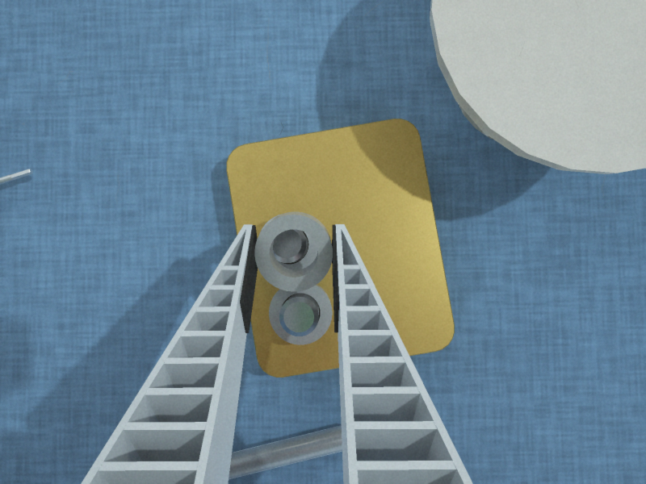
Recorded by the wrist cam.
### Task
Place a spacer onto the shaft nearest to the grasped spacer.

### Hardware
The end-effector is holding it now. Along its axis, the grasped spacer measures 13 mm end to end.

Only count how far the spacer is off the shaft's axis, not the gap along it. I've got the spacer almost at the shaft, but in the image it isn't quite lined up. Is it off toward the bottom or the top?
bottom
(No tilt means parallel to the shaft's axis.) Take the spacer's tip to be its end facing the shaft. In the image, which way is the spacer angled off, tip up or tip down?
Tip up
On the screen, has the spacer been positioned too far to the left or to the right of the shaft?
It has been positioned too far to the right.
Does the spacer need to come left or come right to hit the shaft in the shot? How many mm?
Left, 4.5 mm
